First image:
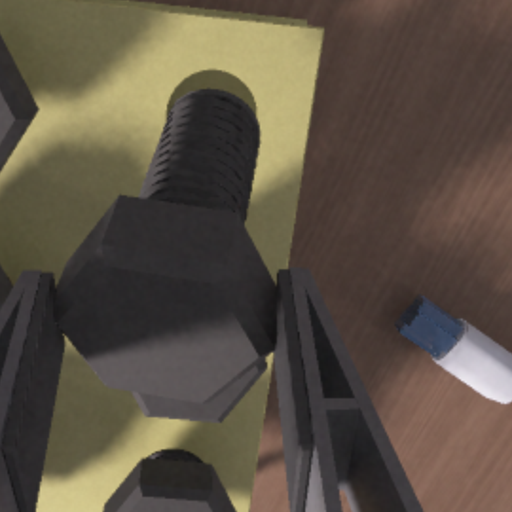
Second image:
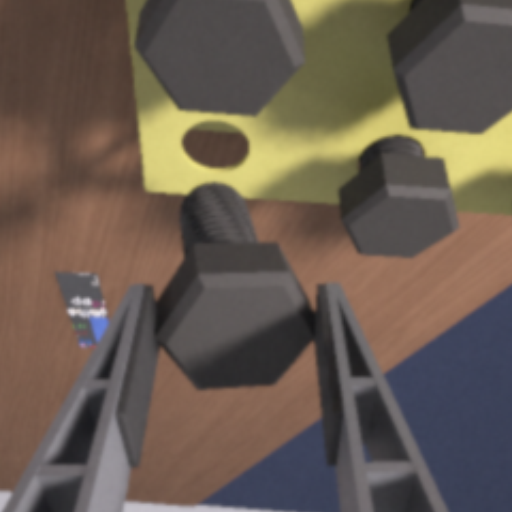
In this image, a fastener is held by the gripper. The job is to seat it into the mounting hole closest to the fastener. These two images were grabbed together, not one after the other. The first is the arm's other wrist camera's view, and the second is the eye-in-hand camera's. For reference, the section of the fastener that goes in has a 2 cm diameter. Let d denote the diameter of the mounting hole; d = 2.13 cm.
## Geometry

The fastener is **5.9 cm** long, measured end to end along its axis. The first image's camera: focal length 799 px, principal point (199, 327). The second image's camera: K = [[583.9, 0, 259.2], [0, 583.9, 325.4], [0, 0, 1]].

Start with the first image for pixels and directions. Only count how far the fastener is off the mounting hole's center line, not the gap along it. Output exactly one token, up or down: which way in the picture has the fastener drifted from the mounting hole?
up

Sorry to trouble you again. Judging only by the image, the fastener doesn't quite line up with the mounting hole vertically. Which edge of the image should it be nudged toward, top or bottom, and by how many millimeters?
Bottom, 1.3 mm

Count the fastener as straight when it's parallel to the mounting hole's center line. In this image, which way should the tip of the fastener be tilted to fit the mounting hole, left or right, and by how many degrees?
Left, 9 degrees

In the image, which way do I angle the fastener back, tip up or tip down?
Tip down

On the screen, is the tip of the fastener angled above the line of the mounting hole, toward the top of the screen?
Yes
